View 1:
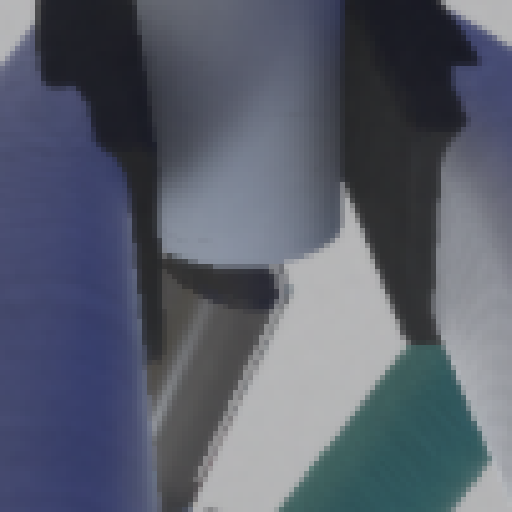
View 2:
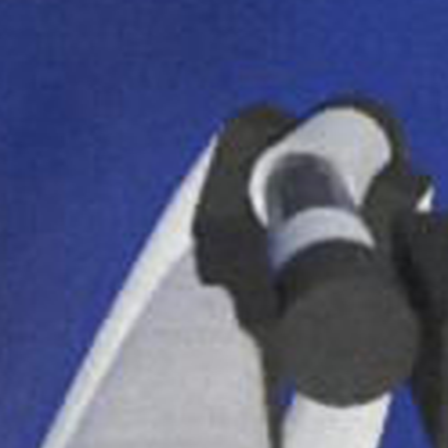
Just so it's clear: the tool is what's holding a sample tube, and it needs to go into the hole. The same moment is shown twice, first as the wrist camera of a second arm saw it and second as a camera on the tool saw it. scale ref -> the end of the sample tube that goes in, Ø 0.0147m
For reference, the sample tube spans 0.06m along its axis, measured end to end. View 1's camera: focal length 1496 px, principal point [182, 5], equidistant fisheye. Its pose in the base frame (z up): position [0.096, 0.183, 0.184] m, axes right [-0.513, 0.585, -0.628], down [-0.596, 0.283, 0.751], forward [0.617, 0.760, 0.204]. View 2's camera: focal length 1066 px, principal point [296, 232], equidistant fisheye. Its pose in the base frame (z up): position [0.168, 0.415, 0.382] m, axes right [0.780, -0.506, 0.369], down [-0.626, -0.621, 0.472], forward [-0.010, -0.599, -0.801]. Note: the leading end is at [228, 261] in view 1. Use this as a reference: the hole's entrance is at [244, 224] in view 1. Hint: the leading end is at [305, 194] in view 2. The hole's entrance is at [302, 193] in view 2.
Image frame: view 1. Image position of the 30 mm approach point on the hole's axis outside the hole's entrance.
[247, 473]
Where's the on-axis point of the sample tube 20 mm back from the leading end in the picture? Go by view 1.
[164, 408]
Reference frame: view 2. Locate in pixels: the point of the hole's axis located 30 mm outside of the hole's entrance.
[244, 247]
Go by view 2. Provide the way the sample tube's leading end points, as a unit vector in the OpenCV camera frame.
[-0.08, -0.34, 0.94]
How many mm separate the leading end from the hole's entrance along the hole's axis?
5.0 mm
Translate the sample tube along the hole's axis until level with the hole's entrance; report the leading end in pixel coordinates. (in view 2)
[314, 186]
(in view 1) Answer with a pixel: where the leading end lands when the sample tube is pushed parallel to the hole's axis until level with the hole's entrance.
[227, 216]
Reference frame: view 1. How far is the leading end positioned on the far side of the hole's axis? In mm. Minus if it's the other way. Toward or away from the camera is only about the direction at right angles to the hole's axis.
1.9
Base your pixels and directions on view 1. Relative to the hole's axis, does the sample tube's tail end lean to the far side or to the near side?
Far side
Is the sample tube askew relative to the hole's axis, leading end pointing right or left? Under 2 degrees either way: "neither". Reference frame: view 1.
Right
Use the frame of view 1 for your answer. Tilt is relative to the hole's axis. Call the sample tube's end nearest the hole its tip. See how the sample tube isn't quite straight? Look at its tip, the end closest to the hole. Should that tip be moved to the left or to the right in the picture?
Left
